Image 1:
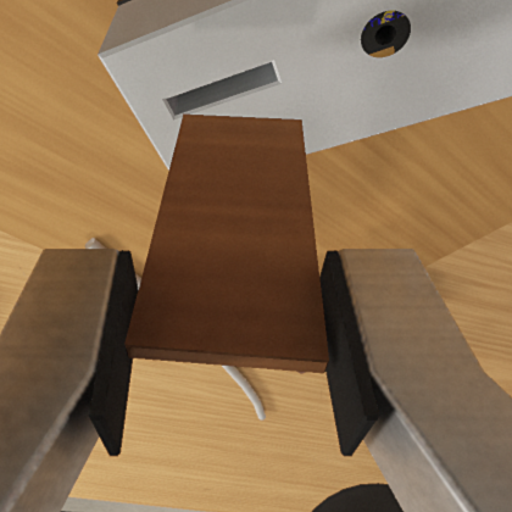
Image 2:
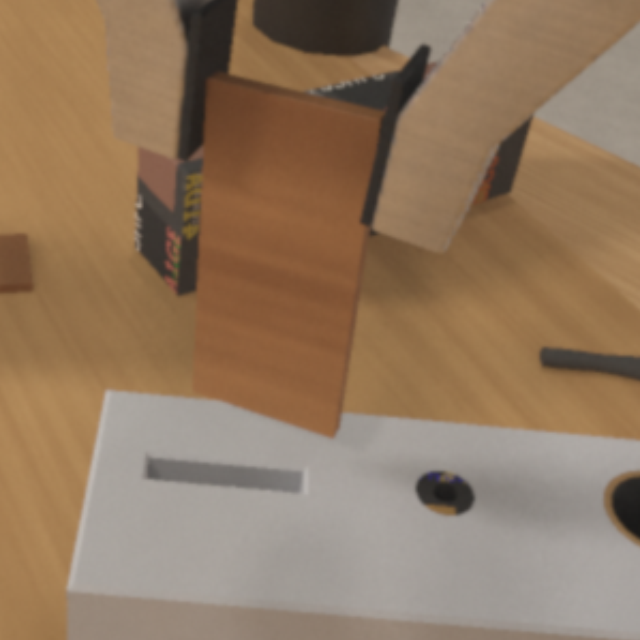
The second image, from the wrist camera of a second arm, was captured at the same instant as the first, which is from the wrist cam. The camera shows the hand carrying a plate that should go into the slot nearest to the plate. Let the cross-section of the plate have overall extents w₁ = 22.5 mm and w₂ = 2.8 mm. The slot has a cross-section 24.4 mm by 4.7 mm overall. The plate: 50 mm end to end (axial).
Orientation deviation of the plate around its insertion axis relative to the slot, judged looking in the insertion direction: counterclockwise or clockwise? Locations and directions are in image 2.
clockwise

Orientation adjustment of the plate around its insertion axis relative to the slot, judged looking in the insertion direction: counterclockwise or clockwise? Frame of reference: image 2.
counterclockwise

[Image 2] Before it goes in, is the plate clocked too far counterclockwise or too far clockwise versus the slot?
clockwise

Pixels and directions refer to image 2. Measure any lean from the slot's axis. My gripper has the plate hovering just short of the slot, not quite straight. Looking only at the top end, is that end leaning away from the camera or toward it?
Away from the camera.

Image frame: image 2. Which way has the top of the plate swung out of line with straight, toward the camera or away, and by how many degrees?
Away from the camera, 4°

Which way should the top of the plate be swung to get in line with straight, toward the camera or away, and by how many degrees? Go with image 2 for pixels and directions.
Toward the camera, 4°

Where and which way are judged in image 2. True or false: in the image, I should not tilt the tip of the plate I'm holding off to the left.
False

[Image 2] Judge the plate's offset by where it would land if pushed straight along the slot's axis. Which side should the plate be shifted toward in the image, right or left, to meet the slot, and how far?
Left, 4.6 mm
